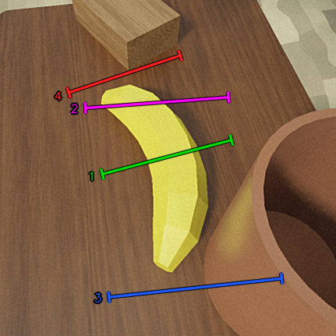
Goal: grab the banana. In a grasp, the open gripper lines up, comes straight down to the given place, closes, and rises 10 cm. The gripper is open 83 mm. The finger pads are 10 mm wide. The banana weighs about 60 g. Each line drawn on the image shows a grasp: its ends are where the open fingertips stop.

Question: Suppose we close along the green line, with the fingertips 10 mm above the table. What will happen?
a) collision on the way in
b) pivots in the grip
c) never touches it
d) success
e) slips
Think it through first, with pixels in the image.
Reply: Open fingertips: (102, 174) and (231, 140)
Way in: clear.
The fingers overlap it by 17 mm from their tips.
Width at the pads: 31 mm
Once gripped, the pads press on it head-on.
Weight: about 60 g
Center of mass: (162, 154), 6 mm horizontally from the middle of where it's gripped
The pads can hold that.
Answer: d
